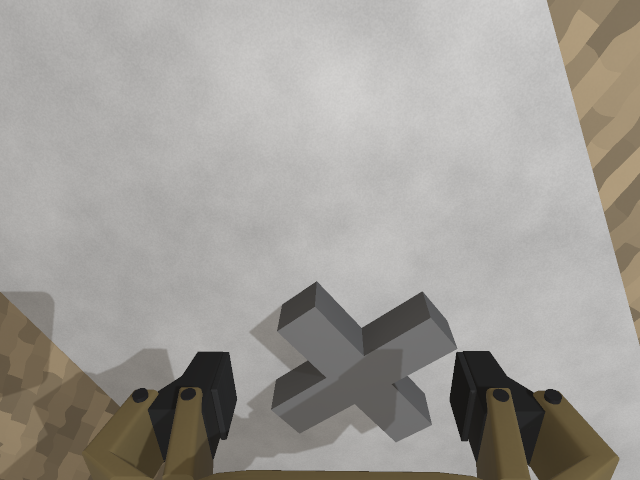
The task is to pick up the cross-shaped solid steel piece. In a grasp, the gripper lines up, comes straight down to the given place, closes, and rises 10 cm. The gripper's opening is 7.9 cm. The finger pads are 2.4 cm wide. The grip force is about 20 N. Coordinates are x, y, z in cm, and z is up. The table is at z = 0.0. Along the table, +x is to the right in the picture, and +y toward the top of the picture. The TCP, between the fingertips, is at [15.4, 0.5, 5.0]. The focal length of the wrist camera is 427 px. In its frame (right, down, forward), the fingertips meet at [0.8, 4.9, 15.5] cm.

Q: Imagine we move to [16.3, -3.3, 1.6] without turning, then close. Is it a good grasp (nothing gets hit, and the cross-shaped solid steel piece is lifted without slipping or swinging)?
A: Yes
